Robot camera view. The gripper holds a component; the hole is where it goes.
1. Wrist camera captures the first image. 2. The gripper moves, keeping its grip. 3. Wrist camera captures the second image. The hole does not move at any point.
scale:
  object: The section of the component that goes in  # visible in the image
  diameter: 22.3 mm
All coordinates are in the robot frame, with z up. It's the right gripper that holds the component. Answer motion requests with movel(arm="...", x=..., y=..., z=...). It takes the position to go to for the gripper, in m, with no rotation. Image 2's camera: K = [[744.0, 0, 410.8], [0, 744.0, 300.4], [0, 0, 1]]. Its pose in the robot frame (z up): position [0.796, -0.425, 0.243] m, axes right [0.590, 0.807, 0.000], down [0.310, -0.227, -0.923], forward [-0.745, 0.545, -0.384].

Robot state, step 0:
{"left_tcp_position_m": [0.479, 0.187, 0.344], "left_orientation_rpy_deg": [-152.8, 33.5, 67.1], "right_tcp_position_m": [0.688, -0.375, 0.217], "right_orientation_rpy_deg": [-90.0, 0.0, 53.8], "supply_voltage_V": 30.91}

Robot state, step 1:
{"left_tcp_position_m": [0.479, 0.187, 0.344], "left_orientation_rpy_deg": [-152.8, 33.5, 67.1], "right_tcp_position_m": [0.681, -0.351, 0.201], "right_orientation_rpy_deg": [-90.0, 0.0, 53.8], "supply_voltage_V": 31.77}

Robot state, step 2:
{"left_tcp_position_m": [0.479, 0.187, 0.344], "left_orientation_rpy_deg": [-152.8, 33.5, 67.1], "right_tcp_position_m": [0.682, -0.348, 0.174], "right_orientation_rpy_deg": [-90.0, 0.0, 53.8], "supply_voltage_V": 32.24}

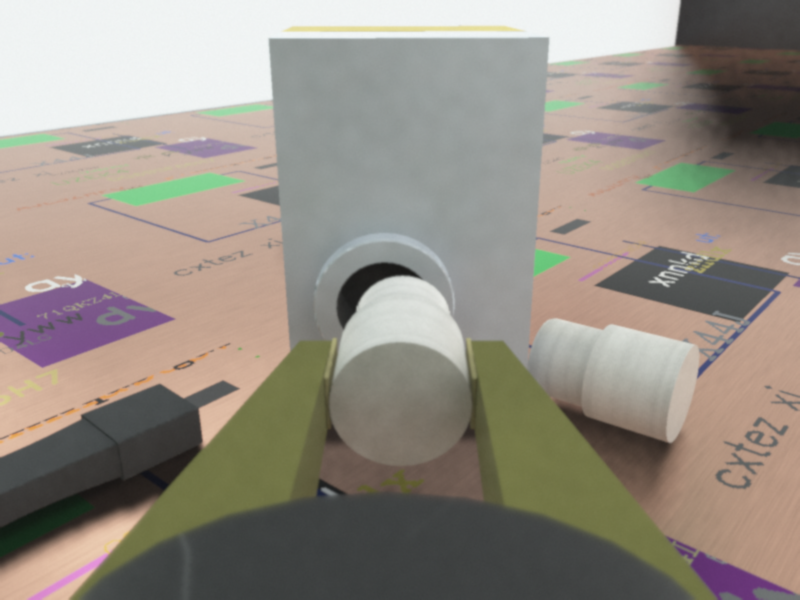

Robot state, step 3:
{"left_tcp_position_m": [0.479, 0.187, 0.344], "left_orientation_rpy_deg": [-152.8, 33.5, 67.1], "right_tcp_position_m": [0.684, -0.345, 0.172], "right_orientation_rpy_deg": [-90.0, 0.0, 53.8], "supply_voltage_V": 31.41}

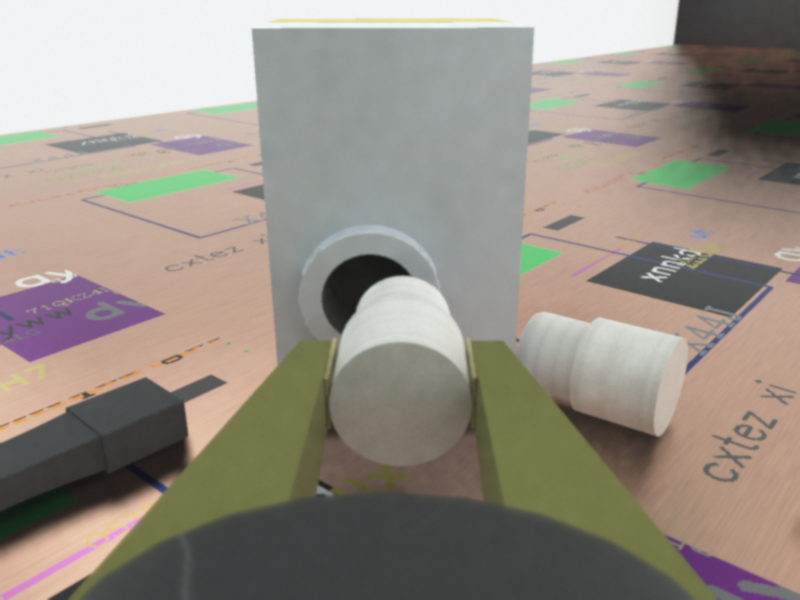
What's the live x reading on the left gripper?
0.479
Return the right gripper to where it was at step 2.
movel(arm="right", x=0.682, y=-0.348, z=0.174)
